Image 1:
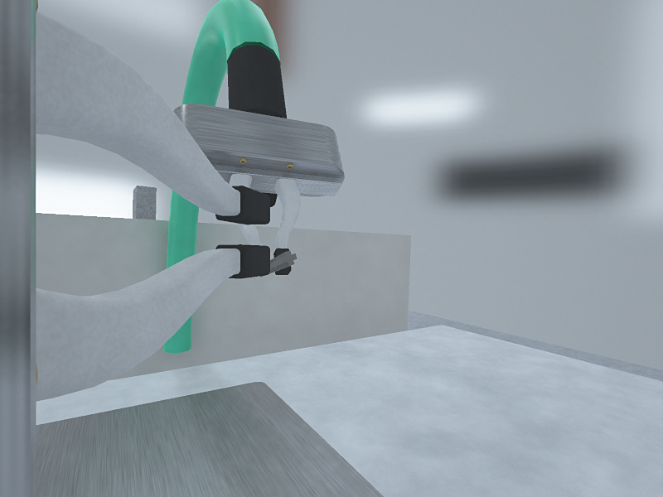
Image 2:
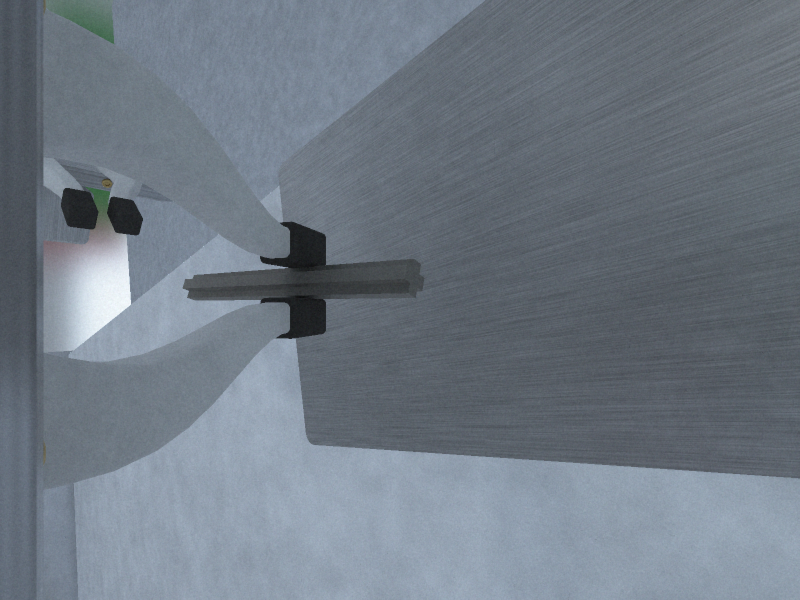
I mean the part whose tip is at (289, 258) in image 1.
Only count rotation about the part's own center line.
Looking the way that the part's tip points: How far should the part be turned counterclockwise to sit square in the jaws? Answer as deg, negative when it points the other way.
17.3
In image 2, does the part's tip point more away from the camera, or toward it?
away
